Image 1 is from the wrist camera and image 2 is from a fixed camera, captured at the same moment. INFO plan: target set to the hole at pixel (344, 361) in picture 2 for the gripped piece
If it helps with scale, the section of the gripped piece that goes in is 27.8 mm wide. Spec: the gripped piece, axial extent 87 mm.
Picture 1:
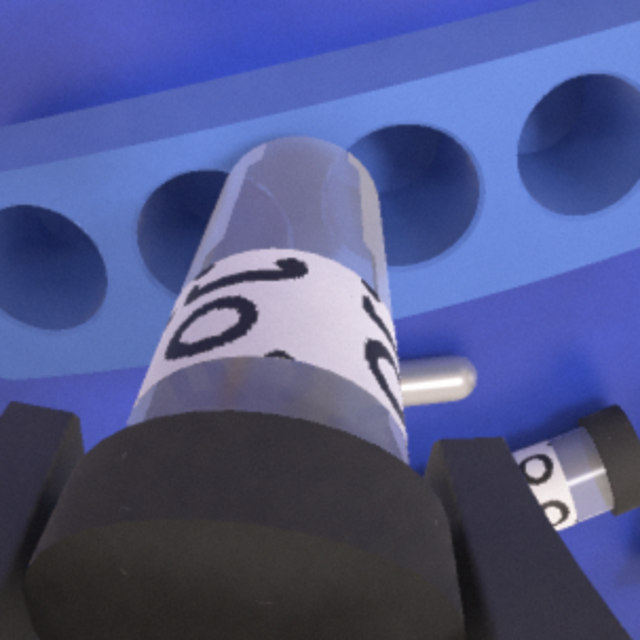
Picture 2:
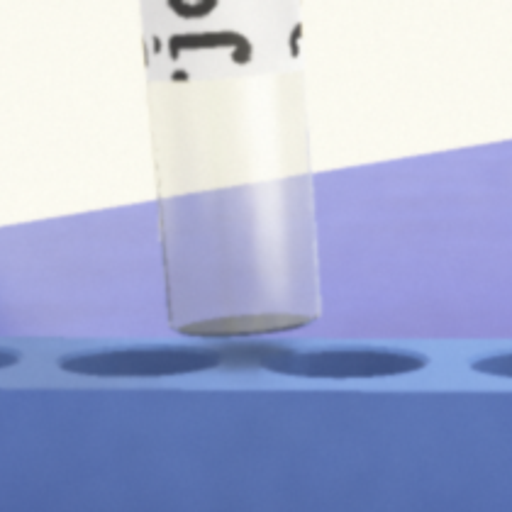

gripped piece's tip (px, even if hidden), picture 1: (300, 208)
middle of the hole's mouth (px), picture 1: (404, 199)
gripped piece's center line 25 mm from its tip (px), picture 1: (290, 277)
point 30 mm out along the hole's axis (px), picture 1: (432, 278)
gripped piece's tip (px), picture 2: (245, 325)
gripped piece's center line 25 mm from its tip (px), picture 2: (233, 181)
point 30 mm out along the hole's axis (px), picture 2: (343, 187)
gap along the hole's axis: 5.3 mm
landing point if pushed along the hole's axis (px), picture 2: (245, 354)
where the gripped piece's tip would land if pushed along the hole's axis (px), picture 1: (299, 196)
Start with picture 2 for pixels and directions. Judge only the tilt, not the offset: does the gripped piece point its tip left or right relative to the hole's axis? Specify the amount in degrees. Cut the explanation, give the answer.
3 deg right
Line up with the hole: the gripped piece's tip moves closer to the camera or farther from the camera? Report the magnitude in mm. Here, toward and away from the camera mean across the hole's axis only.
7.5 mm closer
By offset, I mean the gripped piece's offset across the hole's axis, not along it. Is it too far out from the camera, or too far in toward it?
Too far out from the camera, 7.5 mm.
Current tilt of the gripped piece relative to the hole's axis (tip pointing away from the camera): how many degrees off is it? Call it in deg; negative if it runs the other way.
-1
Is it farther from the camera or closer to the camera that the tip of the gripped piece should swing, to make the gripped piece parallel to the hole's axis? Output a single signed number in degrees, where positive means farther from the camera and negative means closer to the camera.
1
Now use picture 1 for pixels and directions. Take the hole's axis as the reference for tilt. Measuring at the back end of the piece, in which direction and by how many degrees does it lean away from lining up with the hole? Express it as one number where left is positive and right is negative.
+3°
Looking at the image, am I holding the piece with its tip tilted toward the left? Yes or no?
No
